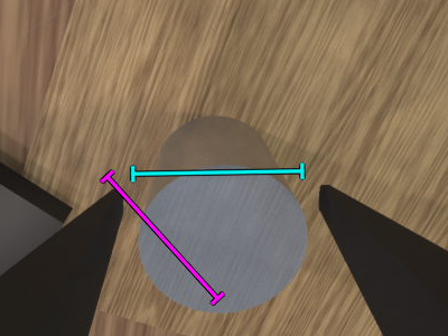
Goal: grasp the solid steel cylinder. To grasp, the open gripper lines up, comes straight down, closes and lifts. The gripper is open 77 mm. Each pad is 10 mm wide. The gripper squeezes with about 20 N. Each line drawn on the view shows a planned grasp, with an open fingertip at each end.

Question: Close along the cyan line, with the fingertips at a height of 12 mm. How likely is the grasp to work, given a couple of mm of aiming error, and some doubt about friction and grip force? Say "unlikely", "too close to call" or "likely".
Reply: likely
